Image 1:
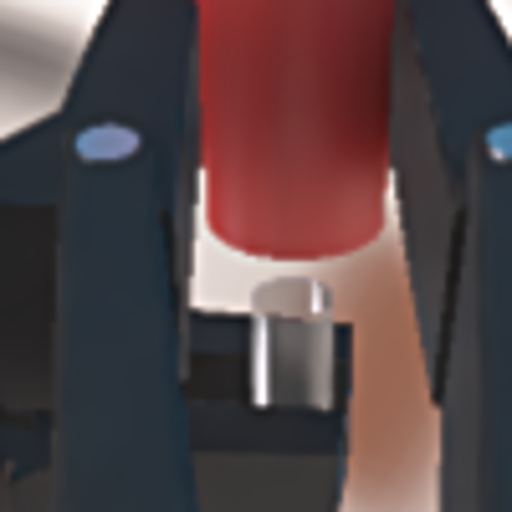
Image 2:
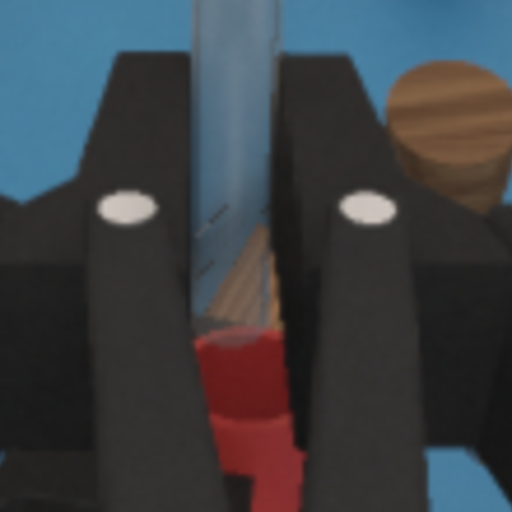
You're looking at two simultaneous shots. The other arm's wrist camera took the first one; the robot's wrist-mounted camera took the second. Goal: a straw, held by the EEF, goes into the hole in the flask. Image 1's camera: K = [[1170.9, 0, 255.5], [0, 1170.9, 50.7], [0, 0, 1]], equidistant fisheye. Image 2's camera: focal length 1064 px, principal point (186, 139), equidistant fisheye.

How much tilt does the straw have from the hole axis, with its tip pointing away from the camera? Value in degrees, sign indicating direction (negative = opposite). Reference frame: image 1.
0
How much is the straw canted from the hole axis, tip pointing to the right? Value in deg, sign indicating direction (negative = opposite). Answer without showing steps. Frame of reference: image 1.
0
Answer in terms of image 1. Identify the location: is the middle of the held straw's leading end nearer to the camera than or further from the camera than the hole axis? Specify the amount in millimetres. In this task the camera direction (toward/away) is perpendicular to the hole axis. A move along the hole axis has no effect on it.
nearer, 2.8 mm
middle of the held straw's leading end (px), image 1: (291, 297)
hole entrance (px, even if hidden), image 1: (296, 215)
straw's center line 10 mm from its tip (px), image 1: (291, 367)
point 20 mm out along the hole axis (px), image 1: (295, 358)
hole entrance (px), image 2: (249, 375)
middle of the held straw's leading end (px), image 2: (229, 321)
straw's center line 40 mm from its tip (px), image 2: (236, 22)
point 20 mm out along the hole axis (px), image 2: (255, 250)
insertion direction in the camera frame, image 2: [0.00, 0.87, 0.49]
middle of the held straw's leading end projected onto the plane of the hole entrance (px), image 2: (227, 377)
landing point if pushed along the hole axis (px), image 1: (291, 227)
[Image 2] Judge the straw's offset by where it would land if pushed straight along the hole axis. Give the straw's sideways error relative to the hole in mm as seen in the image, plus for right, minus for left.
-2.9 mm
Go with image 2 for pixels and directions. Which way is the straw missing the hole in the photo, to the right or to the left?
It's missing it to the left.
